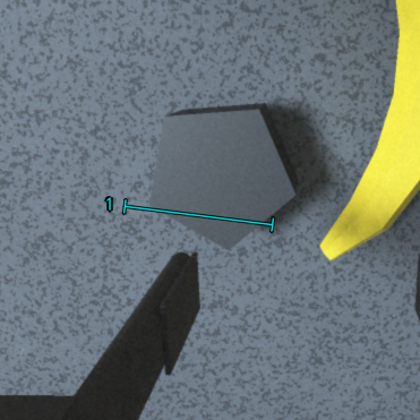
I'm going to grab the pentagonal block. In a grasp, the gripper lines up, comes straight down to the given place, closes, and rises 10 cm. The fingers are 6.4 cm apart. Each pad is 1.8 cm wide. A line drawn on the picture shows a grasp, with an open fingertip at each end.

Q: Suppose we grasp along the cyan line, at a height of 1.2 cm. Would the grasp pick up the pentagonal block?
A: No.
